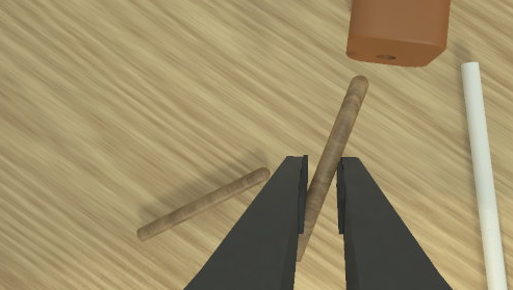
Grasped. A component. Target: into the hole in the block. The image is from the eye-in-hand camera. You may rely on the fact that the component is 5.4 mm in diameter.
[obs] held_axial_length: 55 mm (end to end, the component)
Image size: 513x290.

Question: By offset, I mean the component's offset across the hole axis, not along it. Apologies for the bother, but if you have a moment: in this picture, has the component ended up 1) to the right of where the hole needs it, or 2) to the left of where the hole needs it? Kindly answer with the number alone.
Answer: 2

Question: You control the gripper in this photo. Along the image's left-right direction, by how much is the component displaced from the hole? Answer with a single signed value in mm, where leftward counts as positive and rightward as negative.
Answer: +6 mm

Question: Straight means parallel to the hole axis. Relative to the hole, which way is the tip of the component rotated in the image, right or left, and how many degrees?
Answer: Right, 14 degrees

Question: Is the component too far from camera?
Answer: No

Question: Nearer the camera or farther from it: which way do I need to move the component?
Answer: Farther from it.

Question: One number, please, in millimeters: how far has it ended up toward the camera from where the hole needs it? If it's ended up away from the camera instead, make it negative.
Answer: +5 mm
